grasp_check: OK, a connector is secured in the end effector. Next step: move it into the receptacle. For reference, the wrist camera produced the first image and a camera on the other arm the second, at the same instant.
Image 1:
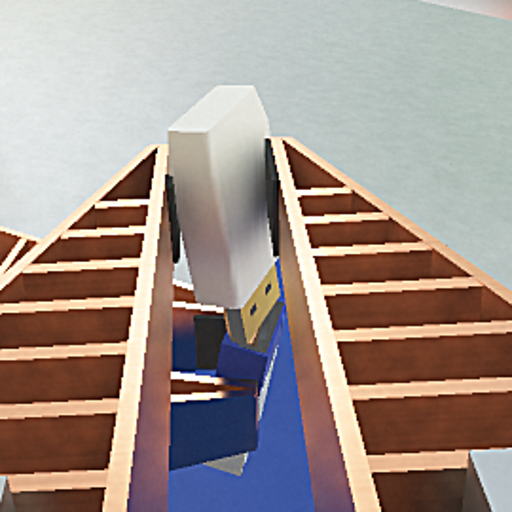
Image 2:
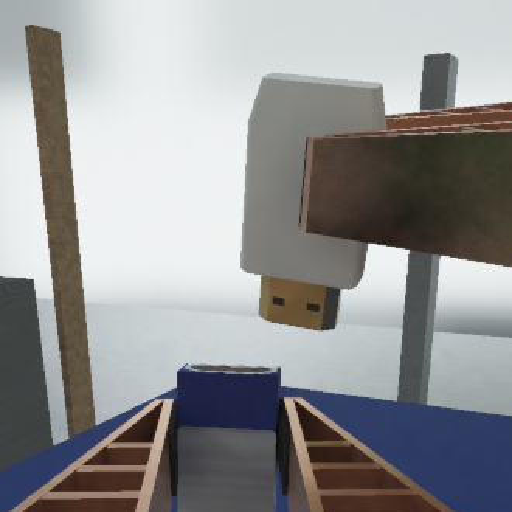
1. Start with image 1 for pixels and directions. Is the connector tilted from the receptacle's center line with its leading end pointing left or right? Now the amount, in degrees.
19° right
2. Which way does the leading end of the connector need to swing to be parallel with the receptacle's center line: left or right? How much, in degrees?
19° left
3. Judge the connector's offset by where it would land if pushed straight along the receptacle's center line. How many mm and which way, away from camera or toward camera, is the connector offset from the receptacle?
11.6 mm toward the camera.
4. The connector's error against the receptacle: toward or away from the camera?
Toward
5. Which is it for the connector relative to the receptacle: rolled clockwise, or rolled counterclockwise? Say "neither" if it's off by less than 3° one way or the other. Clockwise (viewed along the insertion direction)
Clockwise
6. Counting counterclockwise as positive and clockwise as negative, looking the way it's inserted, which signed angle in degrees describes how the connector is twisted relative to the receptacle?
-11°
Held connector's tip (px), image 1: [252, 318]
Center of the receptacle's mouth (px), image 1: [256, 321]
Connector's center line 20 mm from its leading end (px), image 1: [233, 215]
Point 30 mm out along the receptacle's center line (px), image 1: [287, 179]
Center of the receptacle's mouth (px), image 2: [230, 369]
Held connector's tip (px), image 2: [296, 322]
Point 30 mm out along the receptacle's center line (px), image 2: [233, 195]
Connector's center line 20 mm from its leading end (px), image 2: [308, 208]
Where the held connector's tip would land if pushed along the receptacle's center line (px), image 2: [294, 371]
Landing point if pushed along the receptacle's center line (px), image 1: [243, 359]
